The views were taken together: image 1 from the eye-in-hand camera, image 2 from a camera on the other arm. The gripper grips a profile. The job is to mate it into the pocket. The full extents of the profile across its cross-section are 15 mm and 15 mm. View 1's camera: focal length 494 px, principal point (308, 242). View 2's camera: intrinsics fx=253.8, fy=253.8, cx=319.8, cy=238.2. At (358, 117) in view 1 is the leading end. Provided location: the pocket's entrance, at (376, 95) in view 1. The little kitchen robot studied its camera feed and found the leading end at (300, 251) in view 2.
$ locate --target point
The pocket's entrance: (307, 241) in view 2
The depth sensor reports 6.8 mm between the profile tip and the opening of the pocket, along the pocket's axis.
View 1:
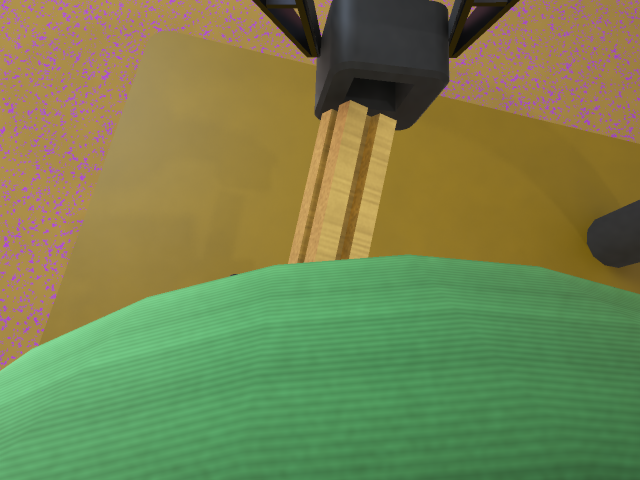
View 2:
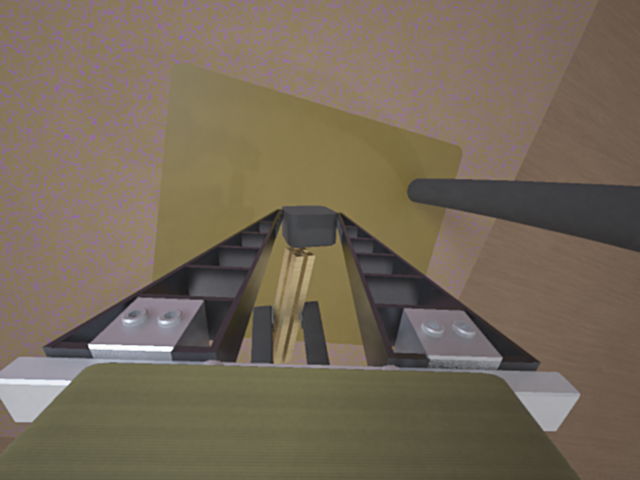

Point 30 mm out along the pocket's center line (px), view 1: (374, 200)
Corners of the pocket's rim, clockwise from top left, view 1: (354, 77), (414, 84), (395, 111), (341, 106)
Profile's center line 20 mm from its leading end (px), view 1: (343, 186)
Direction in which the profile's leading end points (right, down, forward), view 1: [0.22, -0.97, 0.11]
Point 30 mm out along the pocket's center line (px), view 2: (306, 282)
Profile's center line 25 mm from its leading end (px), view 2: (293, 283)
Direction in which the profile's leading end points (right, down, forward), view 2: [0.22, -0.92, -0.31]
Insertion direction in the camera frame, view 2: [0.03, -0.96, -0.27]
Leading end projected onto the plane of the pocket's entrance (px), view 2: (300, 242)
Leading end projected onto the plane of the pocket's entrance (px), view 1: (359, 94)
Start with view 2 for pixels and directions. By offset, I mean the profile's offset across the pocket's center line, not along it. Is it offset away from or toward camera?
Toward
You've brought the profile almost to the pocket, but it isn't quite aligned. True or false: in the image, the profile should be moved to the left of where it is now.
False
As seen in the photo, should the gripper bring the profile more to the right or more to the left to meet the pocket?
It should bring it more to the right.
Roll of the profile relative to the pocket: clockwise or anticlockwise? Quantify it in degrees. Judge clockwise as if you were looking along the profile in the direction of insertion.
20° clockwise
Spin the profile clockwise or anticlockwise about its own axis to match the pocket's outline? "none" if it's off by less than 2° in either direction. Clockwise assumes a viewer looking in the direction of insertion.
Anticlockwise
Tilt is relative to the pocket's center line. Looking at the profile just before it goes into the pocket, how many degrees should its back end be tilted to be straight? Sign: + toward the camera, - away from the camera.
+4°
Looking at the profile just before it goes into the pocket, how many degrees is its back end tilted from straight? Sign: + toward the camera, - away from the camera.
-4°
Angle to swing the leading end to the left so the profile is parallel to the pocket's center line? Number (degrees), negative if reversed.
+11
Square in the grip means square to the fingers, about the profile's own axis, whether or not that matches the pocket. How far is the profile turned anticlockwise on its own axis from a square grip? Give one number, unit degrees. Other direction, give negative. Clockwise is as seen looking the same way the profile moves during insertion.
-26
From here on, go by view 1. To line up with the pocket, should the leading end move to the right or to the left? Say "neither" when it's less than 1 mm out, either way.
Right
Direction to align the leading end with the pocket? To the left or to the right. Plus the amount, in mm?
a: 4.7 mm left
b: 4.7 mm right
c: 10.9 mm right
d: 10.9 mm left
b
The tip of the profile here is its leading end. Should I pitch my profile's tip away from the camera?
Yes.
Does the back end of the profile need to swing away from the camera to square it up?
No
